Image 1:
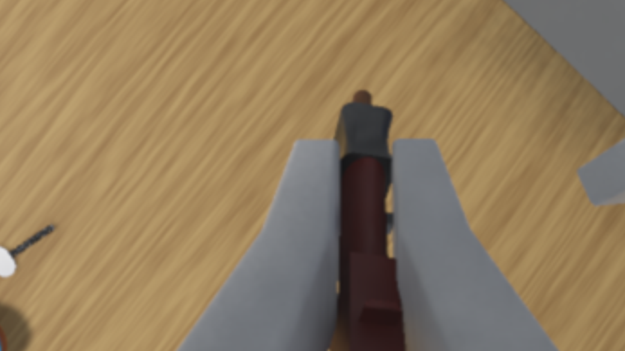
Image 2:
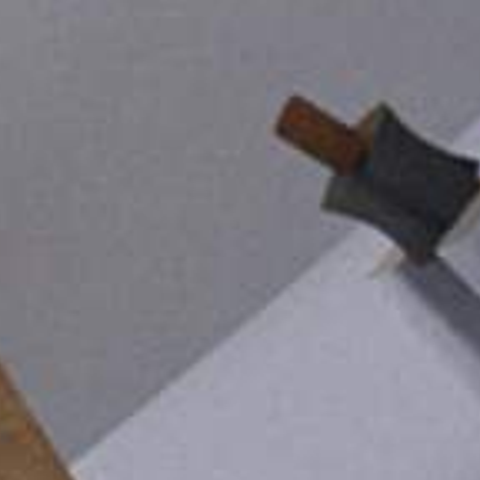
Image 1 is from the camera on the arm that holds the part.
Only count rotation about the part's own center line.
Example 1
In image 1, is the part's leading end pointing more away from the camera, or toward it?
Away

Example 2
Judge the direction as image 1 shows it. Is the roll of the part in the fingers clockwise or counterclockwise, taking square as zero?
Clockwise

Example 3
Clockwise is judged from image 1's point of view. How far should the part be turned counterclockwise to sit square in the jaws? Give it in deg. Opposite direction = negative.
13

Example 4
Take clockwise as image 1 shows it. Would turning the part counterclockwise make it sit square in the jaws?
Yes

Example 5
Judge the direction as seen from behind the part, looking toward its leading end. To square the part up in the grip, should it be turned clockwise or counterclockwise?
Counterclockwise
